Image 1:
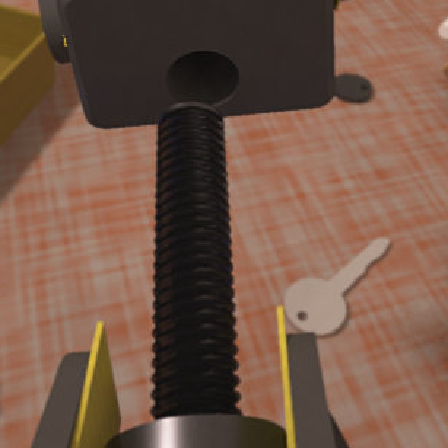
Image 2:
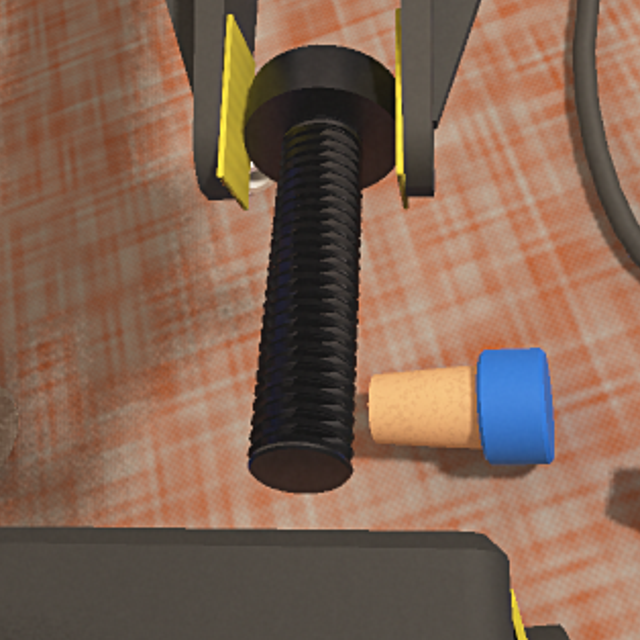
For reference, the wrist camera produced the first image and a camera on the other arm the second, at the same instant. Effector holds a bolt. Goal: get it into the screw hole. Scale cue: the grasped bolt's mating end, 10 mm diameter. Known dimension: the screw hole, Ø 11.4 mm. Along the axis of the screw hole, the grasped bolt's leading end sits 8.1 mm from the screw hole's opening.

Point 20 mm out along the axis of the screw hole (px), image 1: (204, 179)
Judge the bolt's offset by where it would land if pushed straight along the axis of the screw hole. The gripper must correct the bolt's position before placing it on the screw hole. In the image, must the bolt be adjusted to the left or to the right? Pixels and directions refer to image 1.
To the right
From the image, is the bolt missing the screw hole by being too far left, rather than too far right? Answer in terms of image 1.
Yes
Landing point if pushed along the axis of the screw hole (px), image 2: (295, 569)
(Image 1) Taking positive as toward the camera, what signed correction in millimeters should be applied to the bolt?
+0.8 mm
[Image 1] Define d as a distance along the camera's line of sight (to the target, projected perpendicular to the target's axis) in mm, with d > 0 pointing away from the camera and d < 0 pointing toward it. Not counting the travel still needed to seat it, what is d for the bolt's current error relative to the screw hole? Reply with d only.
0.8
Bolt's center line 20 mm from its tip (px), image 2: (312, 288)
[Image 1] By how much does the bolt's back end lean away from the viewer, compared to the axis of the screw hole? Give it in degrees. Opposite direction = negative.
11.8
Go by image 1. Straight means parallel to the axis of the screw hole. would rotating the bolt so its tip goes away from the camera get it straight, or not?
yes
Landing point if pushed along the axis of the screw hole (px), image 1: (190, 84)
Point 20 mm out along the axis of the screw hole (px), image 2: (284, 344)
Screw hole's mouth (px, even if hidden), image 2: (272, 567)
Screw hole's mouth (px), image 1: (203, 80)
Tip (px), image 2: (299, 472)
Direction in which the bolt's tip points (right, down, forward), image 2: [-0.06, 0.70, -0.71]
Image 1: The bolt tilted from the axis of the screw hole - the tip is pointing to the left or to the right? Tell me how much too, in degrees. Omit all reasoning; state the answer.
1.3 deg left
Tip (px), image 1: (190, 120)
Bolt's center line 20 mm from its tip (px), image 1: (193, 254)
